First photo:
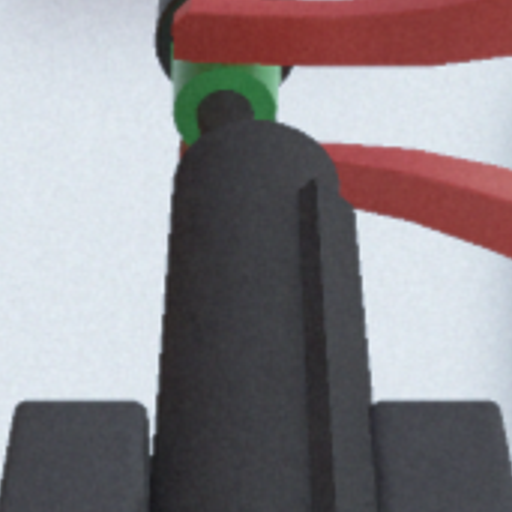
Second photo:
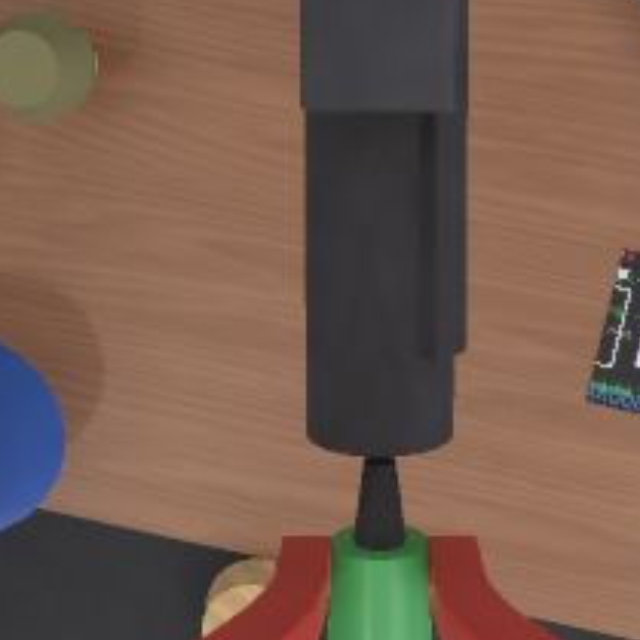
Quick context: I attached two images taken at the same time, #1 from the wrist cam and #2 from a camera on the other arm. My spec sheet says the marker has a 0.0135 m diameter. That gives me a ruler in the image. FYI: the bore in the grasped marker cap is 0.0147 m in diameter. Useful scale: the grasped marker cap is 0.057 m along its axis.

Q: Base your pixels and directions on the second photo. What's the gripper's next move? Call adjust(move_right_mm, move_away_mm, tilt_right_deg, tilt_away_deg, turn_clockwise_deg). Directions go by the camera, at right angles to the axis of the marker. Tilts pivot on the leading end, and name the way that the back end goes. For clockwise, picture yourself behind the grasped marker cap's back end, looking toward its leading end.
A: adjust(0.0, 3.5, 0, 0, 0)
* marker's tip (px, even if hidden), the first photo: (223, 166)
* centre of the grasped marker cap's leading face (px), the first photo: (255, 189)
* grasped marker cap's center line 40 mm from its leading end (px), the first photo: (256, 462)
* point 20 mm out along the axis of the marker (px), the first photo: (220, 281)
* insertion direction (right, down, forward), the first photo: [0.00, -0.67, 0.74]
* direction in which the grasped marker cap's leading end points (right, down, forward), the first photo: [0.00, -0.67, 0.74]
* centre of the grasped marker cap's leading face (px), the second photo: (379, 434)
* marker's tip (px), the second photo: (379, 460)
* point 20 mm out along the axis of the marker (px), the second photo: (379, 303)
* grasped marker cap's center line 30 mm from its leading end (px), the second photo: (379, 190)
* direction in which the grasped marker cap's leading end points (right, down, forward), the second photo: [0.00, 1.00, 0.08]
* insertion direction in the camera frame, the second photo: [0.00, 1.00, 0.08]
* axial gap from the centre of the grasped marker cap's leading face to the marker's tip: 4 mm
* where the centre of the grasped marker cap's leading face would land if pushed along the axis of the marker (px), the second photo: (379, 469)
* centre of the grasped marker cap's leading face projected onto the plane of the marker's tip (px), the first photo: (255, 165)
